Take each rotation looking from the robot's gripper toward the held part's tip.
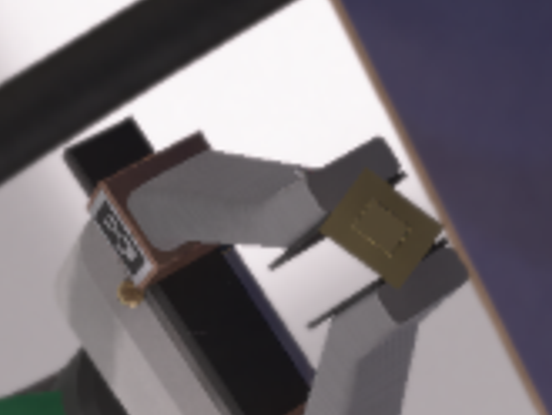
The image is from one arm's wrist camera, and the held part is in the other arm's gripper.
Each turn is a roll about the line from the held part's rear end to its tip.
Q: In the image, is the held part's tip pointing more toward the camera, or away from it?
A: Toward
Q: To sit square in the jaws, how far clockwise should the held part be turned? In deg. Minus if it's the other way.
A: -21
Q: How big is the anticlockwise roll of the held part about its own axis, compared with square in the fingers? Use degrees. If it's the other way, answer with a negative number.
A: -21
